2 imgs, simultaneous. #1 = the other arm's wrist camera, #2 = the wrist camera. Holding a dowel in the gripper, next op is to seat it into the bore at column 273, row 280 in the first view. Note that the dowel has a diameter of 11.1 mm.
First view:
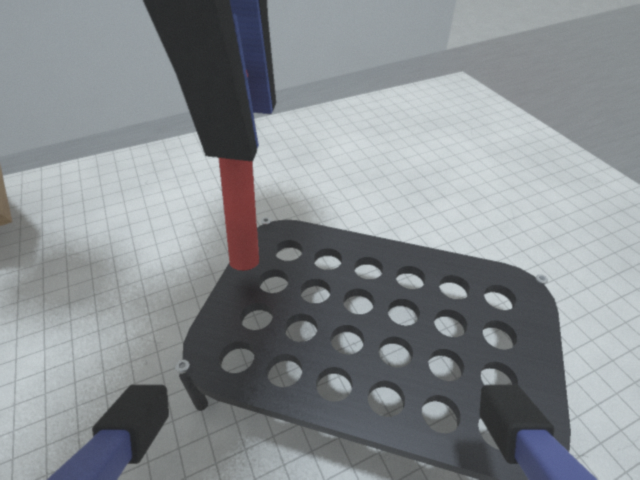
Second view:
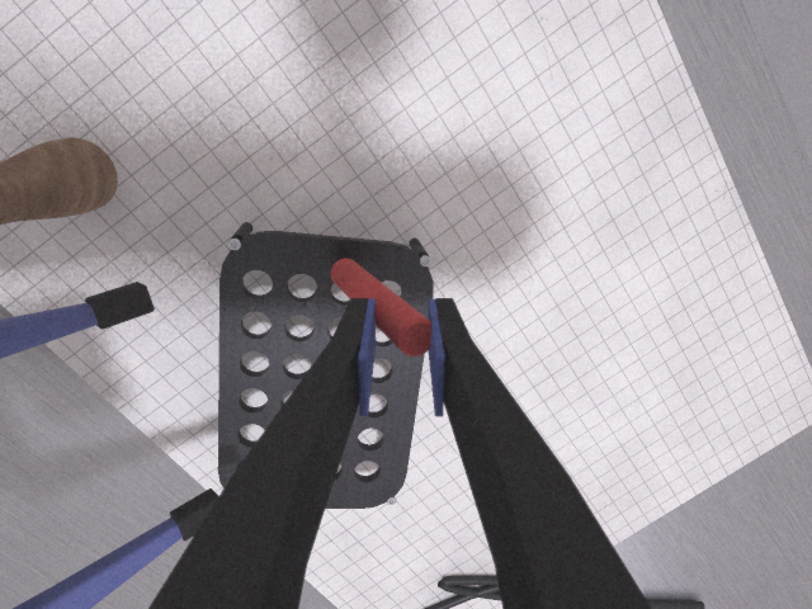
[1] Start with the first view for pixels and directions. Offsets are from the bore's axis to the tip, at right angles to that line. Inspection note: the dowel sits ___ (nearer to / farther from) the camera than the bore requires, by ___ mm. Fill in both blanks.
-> Farther from, 4 mm
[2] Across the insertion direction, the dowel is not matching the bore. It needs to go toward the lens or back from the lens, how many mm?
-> Toward the lens, 4 mm.
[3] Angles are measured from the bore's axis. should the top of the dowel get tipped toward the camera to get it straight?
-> yes
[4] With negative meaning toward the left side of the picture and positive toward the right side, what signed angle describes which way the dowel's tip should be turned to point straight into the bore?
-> +5°
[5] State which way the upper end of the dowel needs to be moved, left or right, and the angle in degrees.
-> Left, 5 degrees
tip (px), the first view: (244, 264)
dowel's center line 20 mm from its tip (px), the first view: (240, 217)
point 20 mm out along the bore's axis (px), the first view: (268, 245)
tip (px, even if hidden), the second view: (344, 272)
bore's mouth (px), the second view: (345, 291)
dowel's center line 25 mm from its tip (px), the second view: (364, 290)
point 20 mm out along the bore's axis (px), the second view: (346, 308)
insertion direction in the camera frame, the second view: [-0.13, -0.34, 0.93]
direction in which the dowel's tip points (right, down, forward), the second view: [-0.38, -0.30, 0.87]
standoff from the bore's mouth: 8 mm
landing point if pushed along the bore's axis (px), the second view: (343, 266)
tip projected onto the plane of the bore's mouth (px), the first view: (247, 277)
